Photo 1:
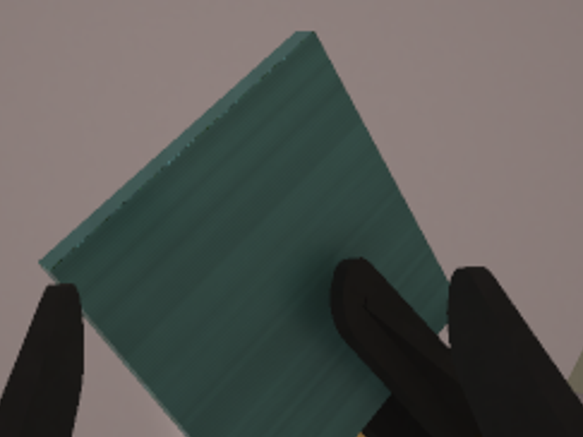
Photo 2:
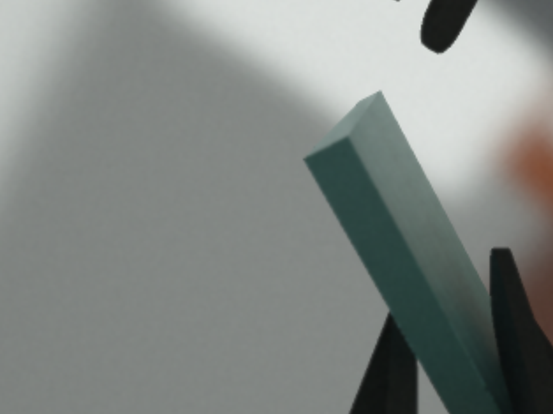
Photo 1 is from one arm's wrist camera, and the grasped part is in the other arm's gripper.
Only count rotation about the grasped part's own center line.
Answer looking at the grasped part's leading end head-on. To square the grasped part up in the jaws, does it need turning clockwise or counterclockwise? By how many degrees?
Counterclockwise, 25°
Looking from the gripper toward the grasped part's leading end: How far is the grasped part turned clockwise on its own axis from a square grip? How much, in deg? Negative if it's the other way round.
-25
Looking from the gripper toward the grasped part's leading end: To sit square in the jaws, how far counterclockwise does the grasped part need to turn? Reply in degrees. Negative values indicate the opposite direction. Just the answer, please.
-25
